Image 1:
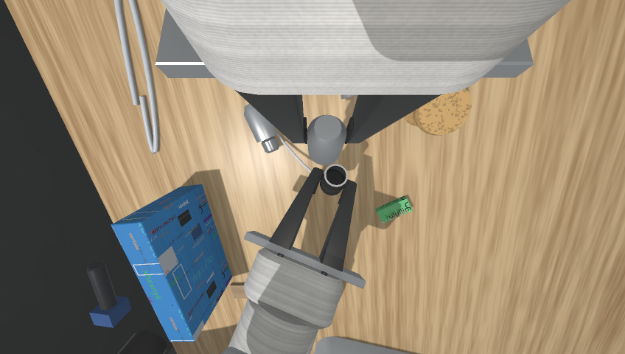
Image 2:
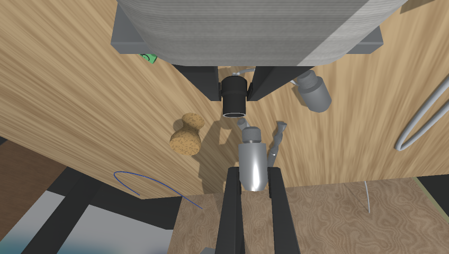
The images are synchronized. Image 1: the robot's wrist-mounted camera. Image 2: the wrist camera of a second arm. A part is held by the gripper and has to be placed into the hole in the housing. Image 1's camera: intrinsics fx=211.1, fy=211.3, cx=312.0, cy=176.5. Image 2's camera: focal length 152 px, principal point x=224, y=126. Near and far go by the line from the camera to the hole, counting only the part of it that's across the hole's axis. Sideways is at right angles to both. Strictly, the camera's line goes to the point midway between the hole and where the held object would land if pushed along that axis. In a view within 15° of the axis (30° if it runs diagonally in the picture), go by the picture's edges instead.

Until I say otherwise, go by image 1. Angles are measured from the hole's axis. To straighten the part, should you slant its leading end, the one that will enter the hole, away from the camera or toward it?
toward

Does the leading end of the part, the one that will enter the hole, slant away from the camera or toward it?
away

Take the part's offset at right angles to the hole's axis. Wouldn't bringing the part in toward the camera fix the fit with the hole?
Yes

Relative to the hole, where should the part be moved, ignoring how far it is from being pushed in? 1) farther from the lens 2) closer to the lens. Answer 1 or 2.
2

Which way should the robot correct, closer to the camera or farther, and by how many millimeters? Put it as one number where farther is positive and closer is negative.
-8 mm

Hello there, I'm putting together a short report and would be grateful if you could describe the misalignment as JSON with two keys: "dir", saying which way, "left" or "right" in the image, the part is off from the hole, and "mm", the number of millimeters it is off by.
{"dir": "left", "mm": 14}
